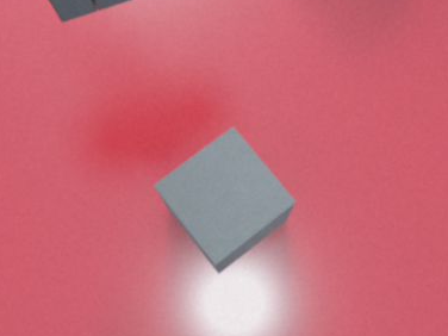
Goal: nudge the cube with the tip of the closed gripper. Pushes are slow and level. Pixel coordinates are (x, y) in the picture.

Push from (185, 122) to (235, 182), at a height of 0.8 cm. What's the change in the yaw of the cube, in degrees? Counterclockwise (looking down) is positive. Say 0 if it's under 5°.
-21
